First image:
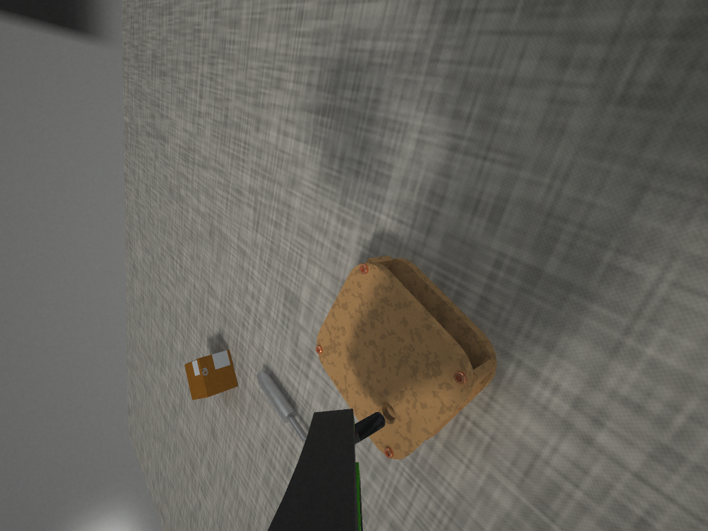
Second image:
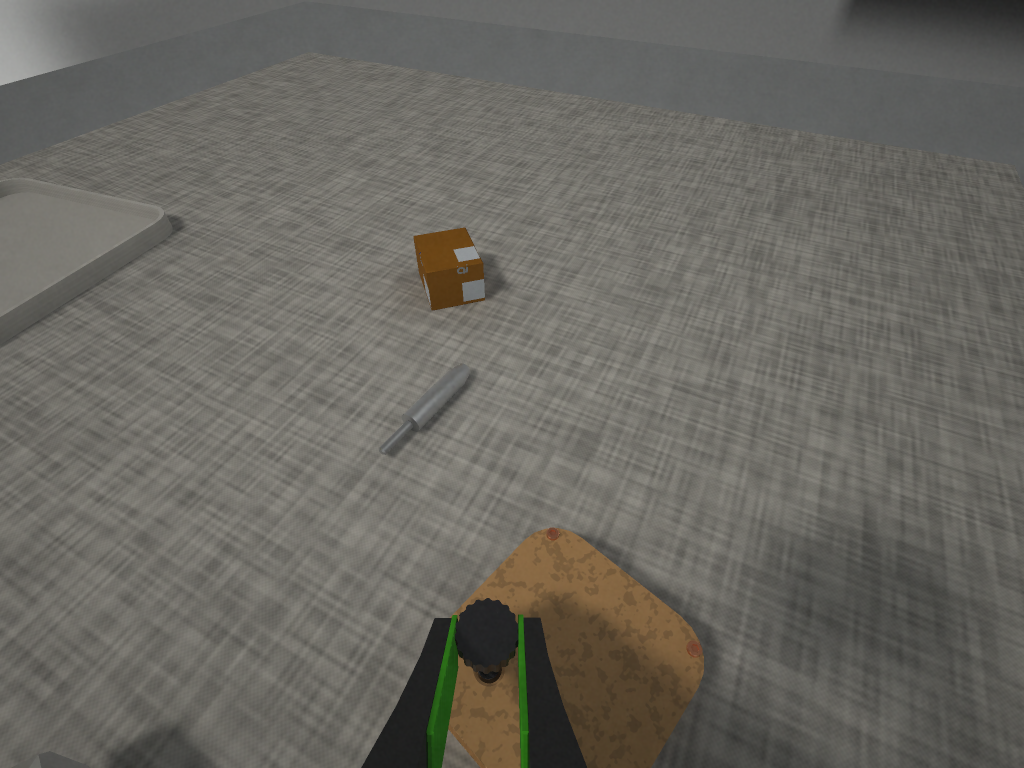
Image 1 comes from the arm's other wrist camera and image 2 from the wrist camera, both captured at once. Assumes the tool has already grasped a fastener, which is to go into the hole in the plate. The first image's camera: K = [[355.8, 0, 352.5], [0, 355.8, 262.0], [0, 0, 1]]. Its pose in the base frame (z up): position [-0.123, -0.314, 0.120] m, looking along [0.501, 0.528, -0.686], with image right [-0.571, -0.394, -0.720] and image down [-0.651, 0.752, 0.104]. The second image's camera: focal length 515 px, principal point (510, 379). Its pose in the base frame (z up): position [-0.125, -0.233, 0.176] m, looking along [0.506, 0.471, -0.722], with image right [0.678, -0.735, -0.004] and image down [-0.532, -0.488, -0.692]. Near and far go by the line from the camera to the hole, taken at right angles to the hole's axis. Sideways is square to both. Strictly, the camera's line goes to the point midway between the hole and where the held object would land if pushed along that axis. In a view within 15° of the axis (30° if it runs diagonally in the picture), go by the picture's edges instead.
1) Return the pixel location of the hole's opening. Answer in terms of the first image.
(387, 412)
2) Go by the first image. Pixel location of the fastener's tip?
(379, 419)
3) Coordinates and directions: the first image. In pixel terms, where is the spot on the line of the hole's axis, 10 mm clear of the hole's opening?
(369, 423)
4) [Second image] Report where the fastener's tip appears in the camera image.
(488, 667)
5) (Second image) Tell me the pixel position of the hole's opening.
(489, 668)
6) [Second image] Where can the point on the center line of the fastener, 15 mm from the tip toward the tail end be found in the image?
(487, 650)
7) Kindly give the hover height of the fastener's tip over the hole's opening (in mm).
5.4
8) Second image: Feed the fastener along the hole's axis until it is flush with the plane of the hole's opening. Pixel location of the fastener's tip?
(488, 673)
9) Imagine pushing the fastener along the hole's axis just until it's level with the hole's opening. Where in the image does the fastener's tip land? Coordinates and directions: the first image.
(389, 413)
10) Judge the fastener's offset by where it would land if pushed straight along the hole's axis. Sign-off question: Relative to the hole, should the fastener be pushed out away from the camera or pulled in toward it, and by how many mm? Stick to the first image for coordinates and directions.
Out away from the camera, 0.9 mm
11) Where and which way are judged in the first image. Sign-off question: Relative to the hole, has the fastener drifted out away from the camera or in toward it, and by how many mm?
In toward the camera, 0.9 mm
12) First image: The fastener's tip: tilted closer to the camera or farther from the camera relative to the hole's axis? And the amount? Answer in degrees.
2° farther
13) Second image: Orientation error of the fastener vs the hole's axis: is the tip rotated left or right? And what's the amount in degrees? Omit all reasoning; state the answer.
1° left
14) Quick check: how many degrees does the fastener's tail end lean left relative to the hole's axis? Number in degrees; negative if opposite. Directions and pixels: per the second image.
-1
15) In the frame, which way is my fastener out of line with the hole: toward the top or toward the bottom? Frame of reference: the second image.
bottom
